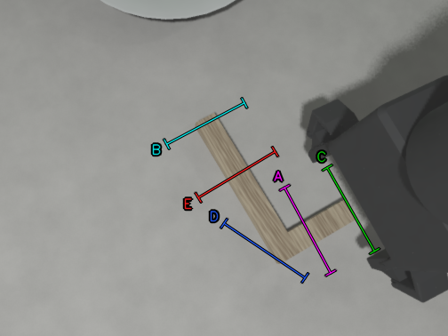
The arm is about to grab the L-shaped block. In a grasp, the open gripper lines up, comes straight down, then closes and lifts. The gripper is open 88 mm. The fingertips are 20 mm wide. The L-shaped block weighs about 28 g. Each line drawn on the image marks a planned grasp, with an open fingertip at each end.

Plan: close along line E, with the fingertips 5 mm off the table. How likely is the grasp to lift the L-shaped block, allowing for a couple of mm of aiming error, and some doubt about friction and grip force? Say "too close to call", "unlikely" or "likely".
likely
